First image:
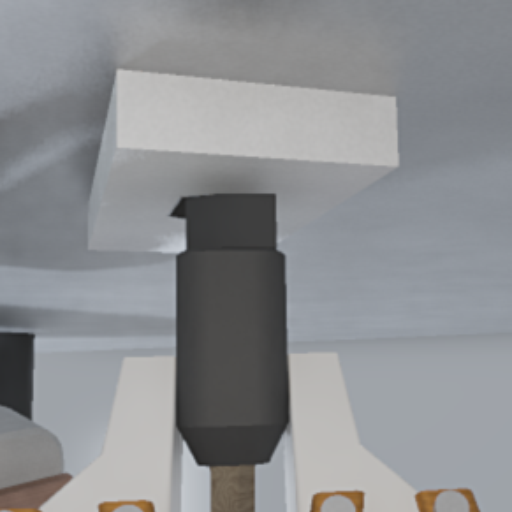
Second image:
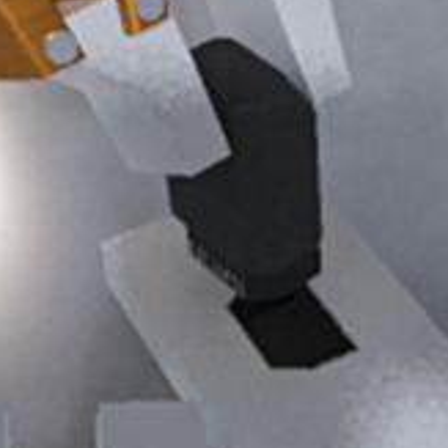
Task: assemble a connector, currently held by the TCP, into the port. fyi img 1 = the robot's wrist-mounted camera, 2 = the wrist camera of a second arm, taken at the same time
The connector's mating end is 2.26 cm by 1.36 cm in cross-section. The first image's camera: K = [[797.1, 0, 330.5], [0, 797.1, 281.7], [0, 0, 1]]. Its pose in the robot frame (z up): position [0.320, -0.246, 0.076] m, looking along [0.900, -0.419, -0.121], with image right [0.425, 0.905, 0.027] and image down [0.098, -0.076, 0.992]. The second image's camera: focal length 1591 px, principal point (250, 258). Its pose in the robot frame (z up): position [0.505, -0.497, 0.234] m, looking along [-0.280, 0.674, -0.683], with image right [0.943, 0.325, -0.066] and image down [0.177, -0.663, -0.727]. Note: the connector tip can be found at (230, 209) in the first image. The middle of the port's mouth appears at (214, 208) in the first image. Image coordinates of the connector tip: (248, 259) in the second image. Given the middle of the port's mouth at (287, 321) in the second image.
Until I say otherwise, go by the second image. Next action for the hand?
Twist the connector 12 degrees clockwise, as seen from its tail end. Move the connector 5.6 mm to the right and 12.6 mm toward the viewer. Then slide it straight in.
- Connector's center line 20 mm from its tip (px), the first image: (232, 331)
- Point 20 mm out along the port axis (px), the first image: (215, 320)
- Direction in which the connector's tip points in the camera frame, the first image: [-0.03, -0.99, 0.12]
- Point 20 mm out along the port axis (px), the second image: (280, 232)
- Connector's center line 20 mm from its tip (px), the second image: (240, 169)
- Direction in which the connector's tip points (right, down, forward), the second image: [0.07, 0.73, 0.68]
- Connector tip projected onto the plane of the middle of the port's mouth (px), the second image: (249, 272)
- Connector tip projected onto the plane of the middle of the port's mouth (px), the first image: (230, 191)
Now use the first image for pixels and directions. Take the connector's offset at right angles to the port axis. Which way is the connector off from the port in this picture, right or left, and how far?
Right, 2.8 mm
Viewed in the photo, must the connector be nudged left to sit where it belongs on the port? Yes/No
Yes
